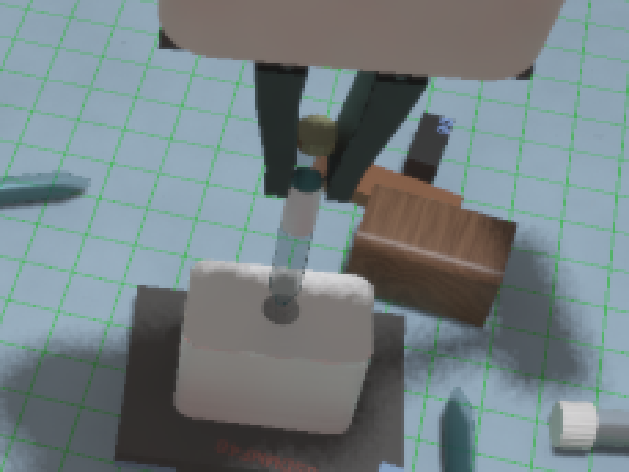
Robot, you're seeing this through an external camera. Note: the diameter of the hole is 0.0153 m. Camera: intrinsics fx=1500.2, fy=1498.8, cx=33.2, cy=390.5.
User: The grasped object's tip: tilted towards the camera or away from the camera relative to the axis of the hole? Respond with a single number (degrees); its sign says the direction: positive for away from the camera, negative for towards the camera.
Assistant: 0
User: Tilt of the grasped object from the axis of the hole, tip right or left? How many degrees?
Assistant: 0°
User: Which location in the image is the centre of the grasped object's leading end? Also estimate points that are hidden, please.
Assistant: (280, 303)
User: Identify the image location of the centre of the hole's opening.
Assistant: (280, 309)
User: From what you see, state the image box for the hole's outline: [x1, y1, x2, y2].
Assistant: [261, 294, 300, 324]
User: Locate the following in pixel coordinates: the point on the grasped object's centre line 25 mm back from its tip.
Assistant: (289, 263)
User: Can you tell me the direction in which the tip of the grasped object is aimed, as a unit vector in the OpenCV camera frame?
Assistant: [0.00, 0.58, 0.82]
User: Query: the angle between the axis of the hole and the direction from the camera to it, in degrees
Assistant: 39
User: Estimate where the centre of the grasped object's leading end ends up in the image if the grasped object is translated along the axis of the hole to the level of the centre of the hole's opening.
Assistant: (279, 309)
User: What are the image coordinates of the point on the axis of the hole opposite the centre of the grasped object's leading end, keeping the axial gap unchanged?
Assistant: (282, 303)
